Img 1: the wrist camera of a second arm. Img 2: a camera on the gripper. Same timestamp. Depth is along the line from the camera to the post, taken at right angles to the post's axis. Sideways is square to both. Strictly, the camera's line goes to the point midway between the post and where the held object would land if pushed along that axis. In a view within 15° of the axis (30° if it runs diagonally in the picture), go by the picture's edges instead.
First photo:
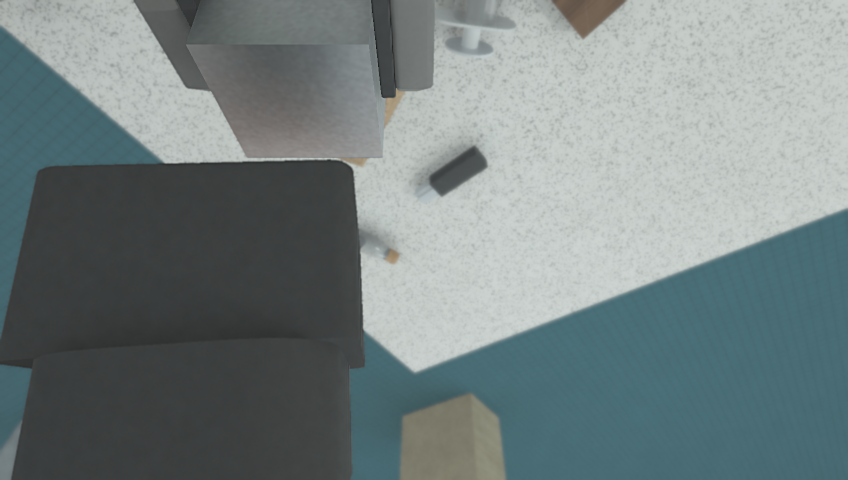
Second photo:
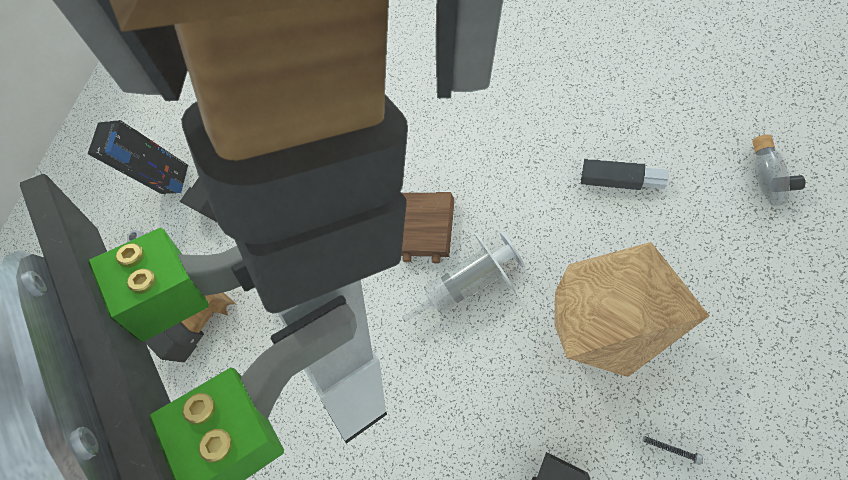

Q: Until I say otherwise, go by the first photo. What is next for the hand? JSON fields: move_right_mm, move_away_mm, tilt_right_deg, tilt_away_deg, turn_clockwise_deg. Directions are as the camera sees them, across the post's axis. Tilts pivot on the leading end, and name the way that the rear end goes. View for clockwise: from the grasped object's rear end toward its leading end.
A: {"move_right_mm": 4.3, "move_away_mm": -4.3, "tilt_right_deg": -7, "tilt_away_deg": -5, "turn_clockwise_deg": -5}
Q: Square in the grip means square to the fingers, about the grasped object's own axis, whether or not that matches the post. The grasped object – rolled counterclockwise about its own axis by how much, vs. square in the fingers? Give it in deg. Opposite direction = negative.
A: 30
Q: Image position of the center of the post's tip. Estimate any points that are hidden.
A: (298, 109)
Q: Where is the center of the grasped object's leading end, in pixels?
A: (237, 220)
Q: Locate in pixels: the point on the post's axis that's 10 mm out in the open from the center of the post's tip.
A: (287, 177)
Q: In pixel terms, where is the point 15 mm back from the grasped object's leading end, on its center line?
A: (230, 358)
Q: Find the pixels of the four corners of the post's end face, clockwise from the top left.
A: (185, 44), (368, 44), (382, 157), (246, 157)
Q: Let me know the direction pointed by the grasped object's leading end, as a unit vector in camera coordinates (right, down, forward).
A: [-0.08, -0.94, 0.34]
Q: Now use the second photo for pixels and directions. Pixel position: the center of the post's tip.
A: (301, 260)
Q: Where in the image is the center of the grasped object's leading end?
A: (312, 239)
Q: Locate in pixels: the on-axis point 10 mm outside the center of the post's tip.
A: (292, 236)
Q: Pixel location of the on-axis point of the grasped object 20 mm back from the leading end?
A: (303, 158)
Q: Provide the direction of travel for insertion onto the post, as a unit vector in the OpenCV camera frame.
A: [-0.04, 0.54, 0.84]
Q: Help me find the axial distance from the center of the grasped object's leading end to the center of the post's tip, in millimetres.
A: 14.0
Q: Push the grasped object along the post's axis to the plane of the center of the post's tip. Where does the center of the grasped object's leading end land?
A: (322, 273)
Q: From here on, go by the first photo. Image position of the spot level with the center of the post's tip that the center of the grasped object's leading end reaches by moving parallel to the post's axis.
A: (258, 122)
